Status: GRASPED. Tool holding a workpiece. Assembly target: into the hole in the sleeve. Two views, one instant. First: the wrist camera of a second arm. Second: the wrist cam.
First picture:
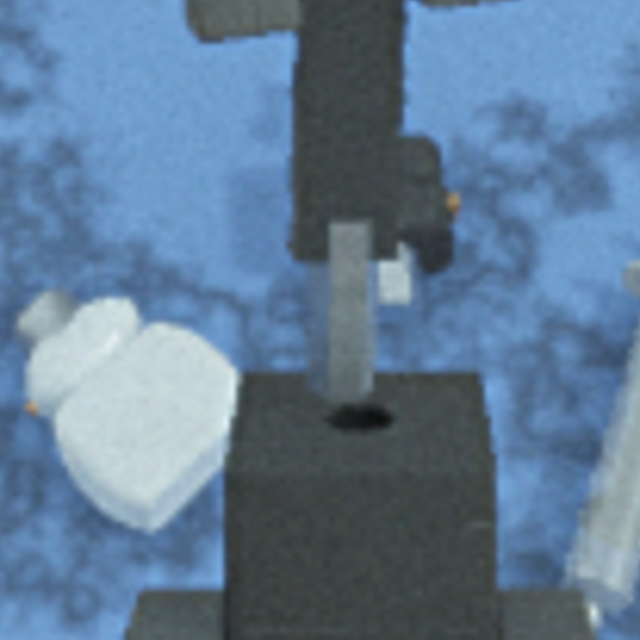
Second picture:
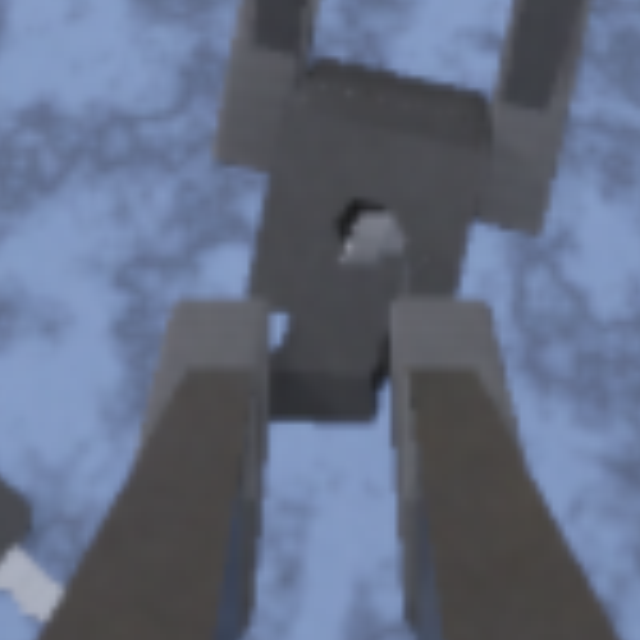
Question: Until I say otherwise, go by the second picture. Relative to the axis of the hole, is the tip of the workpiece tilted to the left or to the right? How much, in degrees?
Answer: 1° right
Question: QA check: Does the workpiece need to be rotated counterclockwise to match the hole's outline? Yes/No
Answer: No
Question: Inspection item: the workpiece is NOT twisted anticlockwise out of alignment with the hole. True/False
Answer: False
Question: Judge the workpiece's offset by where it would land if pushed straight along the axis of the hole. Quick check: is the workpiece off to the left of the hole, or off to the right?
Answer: It's off to the right.
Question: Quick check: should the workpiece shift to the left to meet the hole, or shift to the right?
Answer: It should shift to the left.
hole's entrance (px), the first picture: [360, 418]
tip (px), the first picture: [340, 388]
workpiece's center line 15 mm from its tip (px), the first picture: [345, 190]
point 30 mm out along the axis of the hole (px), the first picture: [360, 16]
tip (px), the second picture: [377, 238]
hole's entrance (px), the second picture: [363, 228]
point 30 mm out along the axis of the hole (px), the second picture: [325, 351]
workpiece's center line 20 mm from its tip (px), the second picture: [349, 315]
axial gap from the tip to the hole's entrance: 2.4 mm
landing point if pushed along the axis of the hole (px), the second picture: [380, 230]
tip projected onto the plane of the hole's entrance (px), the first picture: [340, 419]
